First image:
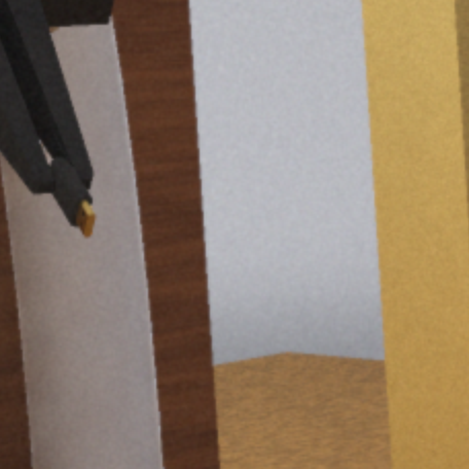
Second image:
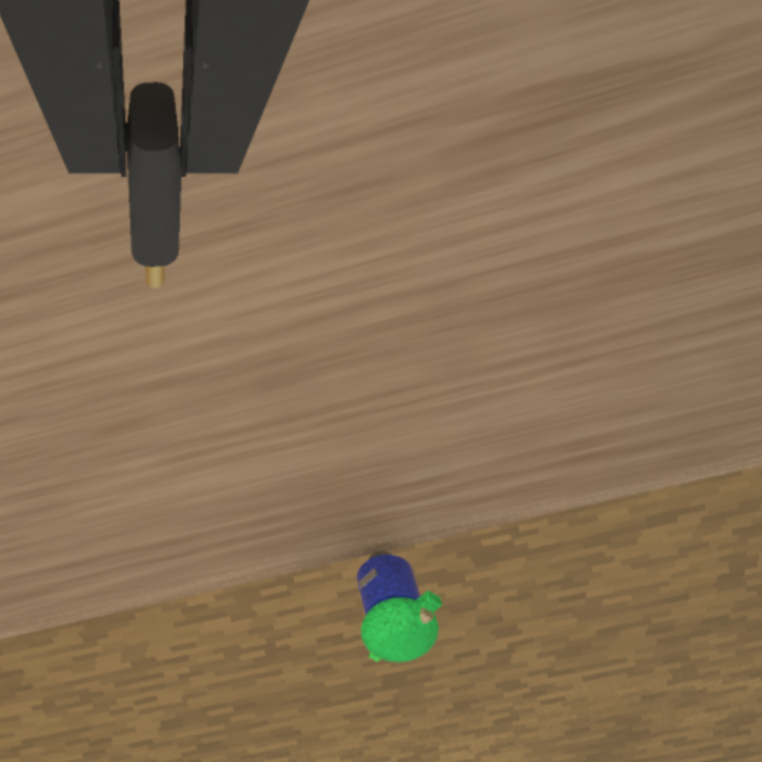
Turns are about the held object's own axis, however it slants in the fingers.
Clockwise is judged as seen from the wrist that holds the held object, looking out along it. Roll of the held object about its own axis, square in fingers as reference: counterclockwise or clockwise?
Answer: counterclockwise
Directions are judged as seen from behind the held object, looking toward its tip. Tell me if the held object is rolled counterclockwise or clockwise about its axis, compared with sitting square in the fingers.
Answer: counterclockwise
